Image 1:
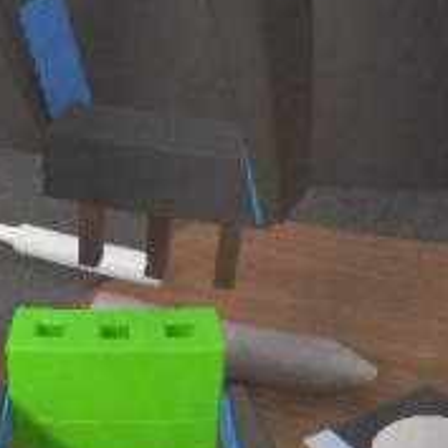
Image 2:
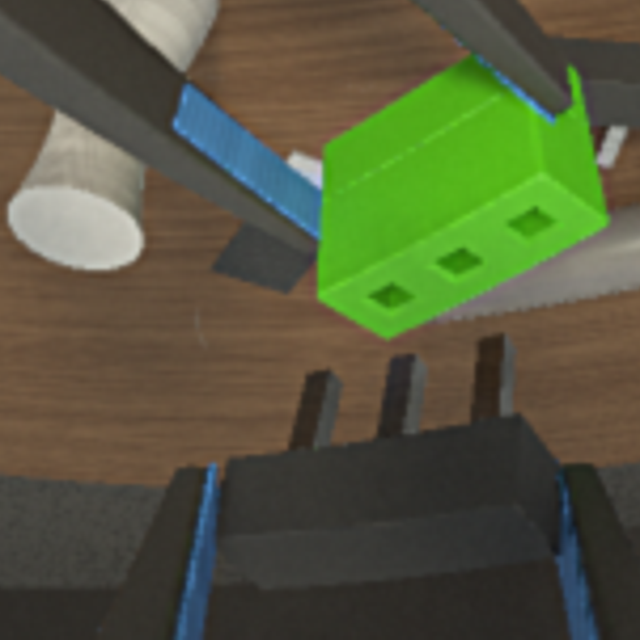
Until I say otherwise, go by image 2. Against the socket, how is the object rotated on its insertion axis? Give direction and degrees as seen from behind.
Clockwise 15°

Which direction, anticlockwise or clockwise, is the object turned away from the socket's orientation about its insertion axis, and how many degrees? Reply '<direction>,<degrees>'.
clockwise,15

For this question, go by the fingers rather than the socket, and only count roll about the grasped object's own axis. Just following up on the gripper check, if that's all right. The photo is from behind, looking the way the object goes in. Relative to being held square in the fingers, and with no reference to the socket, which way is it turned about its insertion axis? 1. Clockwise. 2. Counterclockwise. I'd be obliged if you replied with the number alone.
2

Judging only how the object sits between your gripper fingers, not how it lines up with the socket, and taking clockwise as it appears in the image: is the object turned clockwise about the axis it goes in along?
No

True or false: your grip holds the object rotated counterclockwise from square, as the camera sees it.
True

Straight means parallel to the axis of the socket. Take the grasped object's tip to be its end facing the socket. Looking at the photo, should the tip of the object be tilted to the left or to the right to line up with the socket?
To the left.

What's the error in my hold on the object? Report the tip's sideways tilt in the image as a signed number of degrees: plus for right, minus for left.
7°

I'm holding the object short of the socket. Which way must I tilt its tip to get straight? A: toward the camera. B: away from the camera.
A

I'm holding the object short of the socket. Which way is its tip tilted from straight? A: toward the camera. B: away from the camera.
B

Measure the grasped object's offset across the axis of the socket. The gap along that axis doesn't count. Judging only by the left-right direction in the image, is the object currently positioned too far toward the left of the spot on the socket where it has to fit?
Yes

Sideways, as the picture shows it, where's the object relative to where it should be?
Too far left

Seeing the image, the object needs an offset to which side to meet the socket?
The right

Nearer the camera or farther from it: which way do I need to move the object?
Nearer the camera.
